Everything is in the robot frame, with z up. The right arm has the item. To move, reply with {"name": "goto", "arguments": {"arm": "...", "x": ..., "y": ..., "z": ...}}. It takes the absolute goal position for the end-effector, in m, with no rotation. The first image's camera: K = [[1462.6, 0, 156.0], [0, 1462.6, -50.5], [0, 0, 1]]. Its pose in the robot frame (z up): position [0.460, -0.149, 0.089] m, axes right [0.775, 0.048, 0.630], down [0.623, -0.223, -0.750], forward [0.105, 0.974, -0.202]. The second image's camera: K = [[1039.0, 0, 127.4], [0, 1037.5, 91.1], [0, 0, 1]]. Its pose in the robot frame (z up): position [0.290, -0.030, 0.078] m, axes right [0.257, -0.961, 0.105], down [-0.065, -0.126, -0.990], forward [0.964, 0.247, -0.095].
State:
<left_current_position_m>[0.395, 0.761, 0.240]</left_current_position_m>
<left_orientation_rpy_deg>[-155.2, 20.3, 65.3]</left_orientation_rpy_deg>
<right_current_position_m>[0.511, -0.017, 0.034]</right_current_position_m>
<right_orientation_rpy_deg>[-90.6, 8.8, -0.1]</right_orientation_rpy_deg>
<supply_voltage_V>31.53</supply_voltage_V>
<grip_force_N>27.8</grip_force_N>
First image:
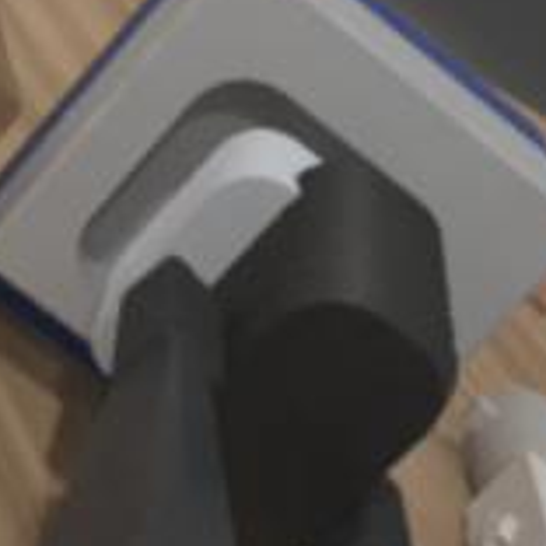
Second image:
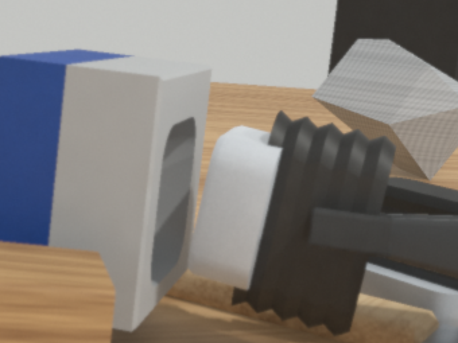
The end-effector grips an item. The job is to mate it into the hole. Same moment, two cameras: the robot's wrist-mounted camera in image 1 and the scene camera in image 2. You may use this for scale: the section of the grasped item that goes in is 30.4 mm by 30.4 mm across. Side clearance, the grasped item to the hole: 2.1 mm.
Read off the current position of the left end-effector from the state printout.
[0.395, 0.761, 0.240]

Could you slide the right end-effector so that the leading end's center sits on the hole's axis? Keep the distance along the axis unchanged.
{"name": "goto", "arguments": {"arm": "right", "x": 0.509, "y": -0.017, "z": 0.032}}
